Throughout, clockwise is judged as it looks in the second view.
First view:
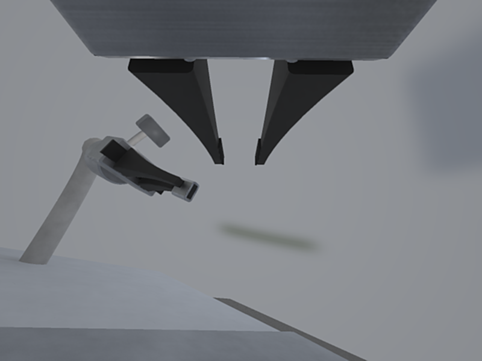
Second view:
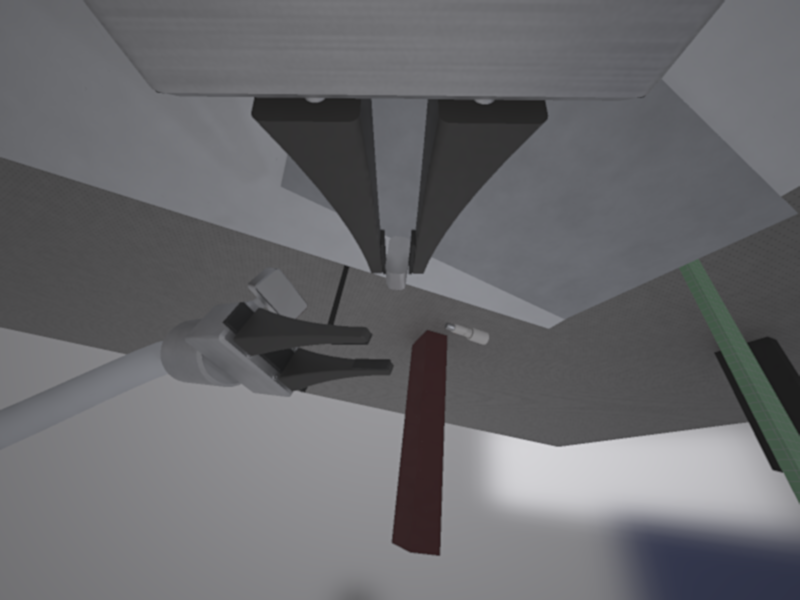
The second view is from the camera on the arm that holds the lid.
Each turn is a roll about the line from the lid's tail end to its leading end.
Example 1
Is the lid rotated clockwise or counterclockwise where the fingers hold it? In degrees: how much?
6.4 deg clockwise
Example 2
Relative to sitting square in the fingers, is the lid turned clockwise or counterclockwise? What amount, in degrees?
6.4 deg clockwise
